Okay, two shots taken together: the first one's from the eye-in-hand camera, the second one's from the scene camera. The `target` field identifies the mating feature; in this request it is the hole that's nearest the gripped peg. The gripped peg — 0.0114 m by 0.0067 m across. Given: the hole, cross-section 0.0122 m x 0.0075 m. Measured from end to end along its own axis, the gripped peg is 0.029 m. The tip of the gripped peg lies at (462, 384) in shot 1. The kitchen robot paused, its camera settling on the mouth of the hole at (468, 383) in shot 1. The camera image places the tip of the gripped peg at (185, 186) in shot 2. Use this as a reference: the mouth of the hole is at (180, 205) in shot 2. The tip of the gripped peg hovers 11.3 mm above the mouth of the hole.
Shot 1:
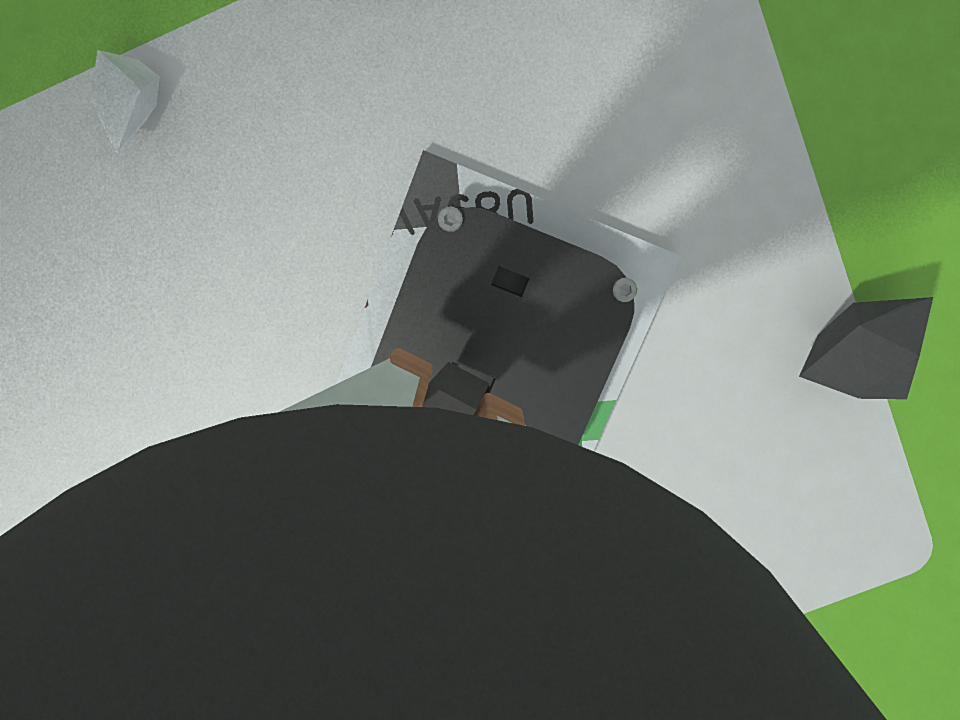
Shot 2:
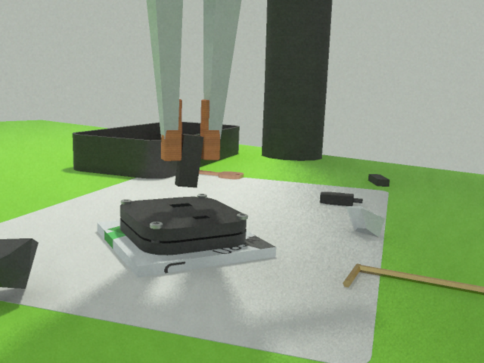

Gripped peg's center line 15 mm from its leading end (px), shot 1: (454, 396)
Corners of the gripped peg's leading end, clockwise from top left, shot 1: (448, 361), (489, 383), (477, 407), (436, 385)
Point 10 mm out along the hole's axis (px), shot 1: (468, 392)
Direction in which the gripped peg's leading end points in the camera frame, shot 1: [0.11, -0.16, 0.98]
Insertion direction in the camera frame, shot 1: [0.00, -0.20, 0.98]
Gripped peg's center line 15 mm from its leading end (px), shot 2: (189, 160)
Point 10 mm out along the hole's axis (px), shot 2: (181, 188)
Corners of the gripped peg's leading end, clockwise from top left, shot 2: (174, 184), (193, 185), (197, 188), (177, 186)
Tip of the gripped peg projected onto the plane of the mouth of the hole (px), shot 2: (185, 205)
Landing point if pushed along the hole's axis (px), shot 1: (463, 374)
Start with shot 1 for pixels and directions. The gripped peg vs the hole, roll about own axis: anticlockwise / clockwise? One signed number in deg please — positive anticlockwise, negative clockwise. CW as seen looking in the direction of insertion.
-5
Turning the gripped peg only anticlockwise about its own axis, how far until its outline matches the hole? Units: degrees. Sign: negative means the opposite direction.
5
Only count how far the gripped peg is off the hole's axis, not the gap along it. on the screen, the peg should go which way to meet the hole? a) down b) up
a
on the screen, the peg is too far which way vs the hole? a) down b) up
b
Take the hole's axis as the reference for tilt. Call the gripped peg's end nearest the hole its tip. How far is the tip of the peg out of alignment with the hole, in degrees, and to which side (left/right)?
6 degrees, right
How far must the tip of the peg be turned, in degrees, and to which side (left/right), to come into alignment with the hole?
6 degrees, left
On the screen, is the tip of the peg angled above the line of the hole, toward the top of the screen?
No
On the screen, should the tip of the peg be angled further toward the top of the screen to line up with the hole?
Yes
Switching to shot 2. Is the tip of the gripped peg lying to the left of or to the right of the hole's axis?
Right
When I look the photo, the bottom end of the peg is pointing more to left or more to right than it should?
left
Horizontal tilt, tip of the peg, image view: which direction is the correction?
Right
